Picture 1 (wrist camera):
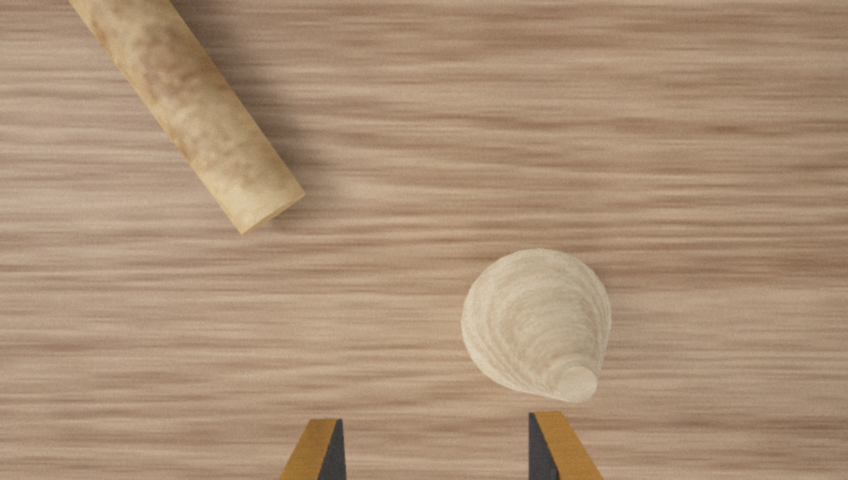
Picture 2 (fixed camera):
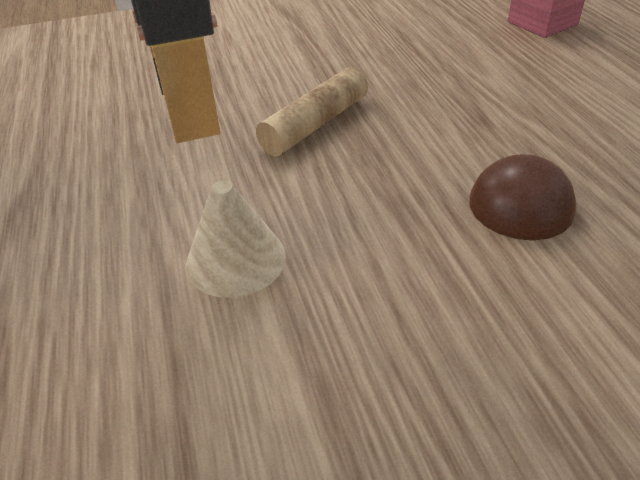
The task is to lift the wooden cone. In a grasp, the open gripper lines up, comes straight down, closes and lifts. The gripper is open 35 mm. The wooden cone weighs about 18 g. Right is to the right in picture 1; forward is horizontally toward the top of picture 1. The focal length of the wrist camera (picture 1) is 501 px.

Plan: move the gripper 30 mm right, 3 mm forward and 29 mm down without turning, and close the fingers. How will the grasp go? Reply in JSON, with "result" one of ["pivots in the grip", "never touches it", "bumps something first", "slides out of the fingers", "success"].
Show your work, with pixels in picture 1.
Open fingertips: (486, 378) and (627, 373)
Their height above the table: 33 mm
Way in: clear.
The fingers overlap it by 10 mm from their tips.
Width at the pads: 17 mm
Once gripped, the pads press on it about 25° from head-on.
Weight: about 18 g
Center of mass: (546, 337), 1 mm horizontally from the middle of where it's gripped
The pads can hold that.
Answer: {"result": "success"}

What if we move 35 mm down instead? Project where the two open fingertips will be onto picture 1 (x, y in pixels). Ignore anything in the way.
(366, 380) and (501, 375)

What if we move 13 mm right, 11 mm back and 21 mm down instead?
(415, 450) and (563, 446)

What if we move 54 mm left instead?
(64, 461) and (245, 455)

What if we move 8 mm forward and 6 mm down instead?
(349, 407) and (523, 401)

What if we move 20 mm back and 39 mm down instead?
(369, 444) and (497, 440)

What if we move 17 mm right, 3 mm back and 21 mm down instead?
(434, 420) and (584, 415)
